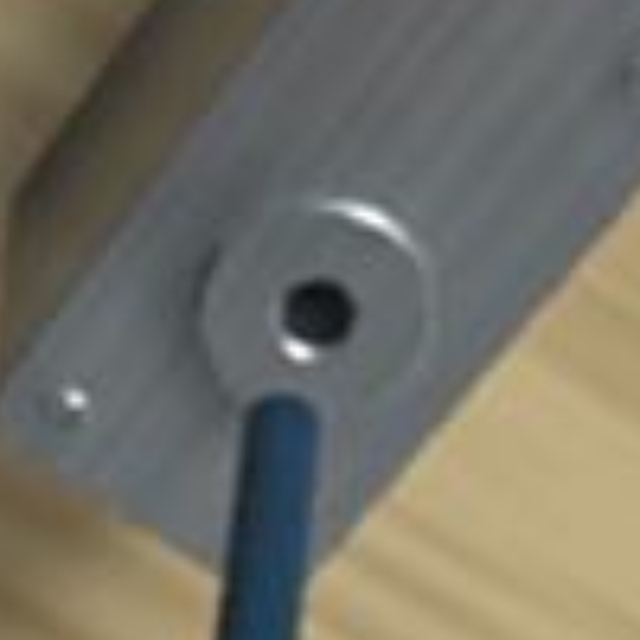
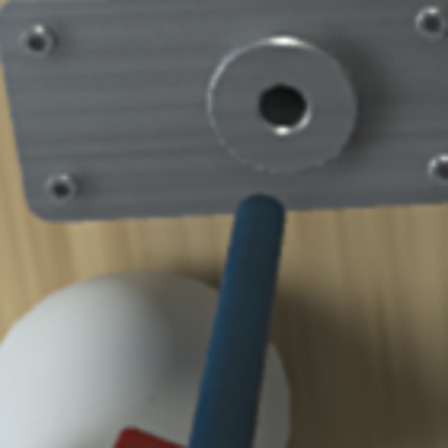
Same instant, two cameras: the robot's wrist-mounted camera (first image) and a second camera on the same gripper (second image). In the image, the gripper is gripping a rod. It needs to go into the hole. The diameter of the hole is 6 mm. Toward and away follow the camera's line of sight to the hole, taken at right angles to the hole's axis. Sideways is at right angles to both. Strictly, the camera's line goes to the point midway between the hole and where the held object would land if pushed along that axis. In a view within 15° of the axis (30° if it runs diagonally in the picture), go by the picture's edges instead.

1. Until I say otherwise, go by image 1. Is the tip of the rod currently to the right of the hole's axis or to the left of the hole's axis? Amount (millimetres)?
Left, 3 mm

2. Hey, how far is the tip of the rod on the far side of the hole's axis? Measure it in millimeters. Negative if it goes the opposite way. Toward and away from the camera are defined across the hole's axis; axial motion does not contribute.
-1

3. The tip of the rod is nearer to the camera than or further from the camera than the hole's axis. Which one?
Nearer

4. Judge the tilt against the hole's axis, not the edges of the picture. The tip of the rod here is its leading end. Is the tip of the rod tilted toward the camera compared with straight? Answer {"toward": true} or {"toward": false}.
{"toward": true}

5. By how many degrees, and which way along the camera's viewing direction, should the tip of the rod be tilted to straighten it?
3° away from the camera
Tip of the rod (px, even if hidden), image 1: (282, 422)
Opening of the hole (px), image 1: (316, 317)
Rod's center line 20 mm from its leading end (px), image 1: (264, 578)
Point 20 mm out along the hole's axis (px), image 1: (325, 439)
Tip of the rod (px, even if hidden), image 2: (260, 213)
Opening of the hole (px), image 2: (282, 108)
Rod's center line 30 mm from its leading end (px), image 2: (231, 385)
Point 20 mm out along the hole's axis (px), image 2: (249, 189)
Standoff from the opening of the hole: 20 mm
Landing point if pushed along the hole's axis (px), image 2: (292, 131)
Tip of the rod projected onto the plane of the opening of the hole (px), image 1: (276, 303)
